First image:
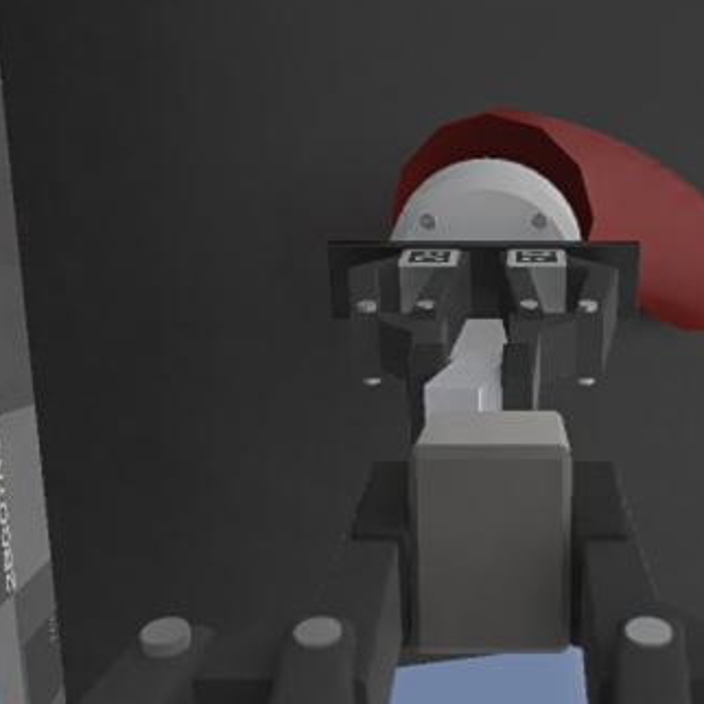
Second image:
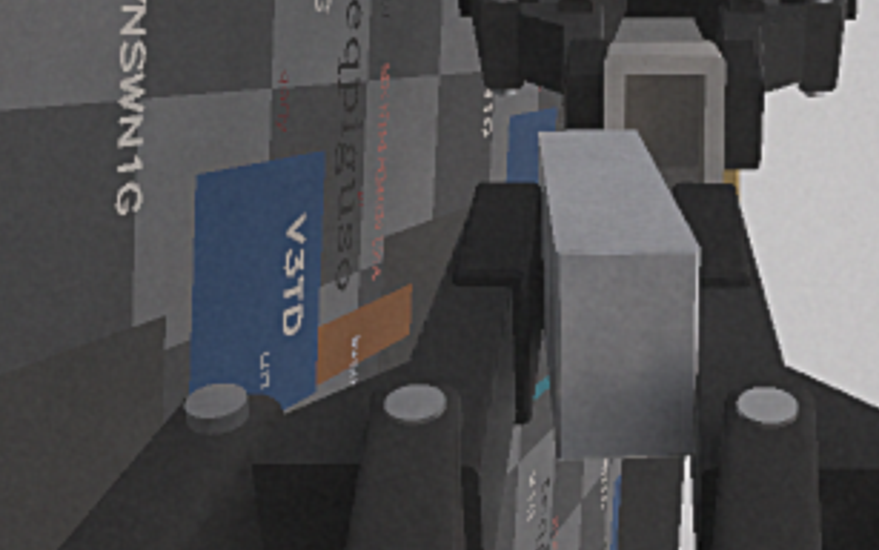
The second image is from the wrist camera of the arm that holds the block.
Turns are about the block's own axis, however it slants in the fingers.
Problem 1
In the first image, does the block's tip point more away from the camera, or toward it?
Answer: Toward
